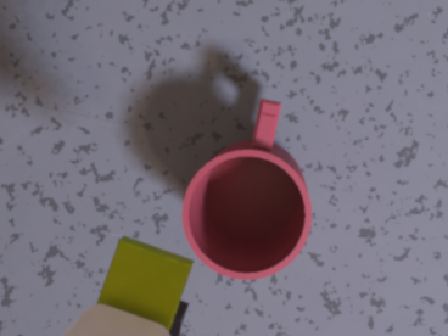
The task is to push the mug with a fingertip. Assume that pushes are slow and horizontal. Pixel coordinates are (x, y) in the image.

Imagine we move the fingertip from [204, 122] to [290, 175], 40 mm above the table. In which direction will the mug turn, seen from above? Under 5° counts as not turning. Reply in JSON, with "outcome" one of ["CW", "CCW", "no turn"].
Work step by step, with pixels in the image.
In the image, it goes mostly right.
The center of mass is at [253, 189].
The push's line passes above the center of mass.
Pushing right, above the center of mass, turns it clockwise.
Answer: {"outcome": "CW"}
